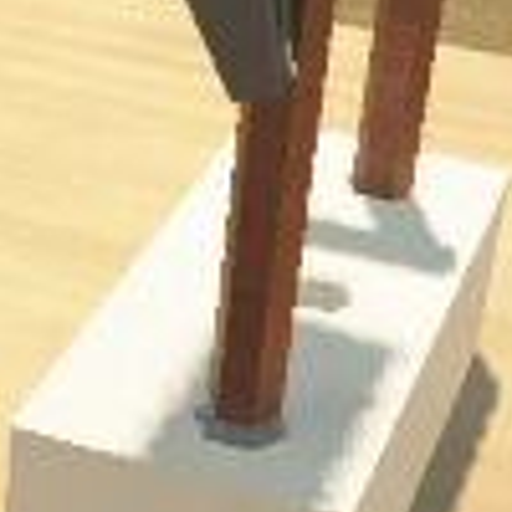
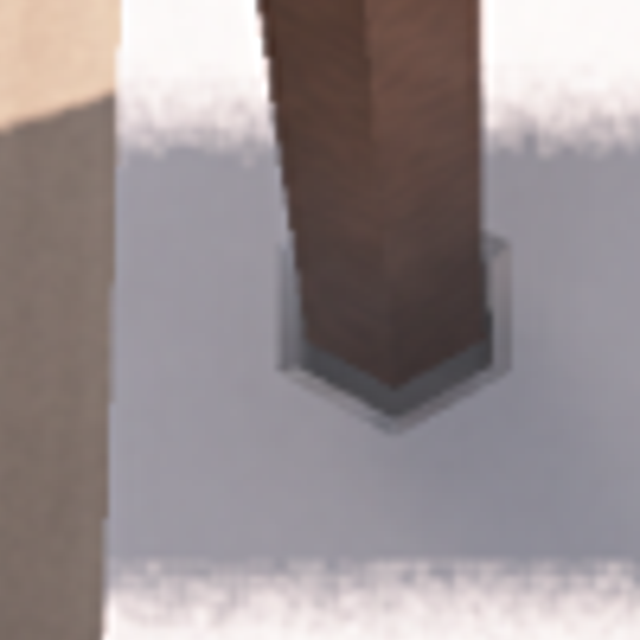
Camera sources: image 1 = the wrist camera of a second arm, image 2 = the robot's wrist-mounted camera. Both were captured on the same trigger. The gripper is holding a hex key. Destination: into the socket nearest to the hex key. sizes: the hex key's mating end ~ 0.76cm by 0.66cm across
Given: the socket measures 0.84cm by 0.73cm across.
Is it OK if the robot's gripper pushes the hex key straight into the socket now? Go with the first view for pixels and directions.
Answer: Yes. It's lined up and straight, so slide it straight in.
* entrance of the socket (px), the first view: x=241, y=422
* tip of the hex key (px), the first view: x=243, y=409
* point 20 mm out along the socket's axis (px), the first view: x=263, y=245
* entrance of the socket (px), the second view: x=394, y=307
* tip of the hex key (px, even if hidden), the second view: x=395, y=295
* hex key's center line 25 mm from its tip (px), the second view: x=376, y=30
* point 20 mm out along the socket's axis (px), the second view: x=379, y=109
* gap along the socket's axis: 1.5 mm
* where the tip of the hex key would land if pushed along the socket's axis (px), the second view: x=396, y=308
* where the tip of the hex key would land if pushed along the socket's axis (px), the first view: x=241, y=422
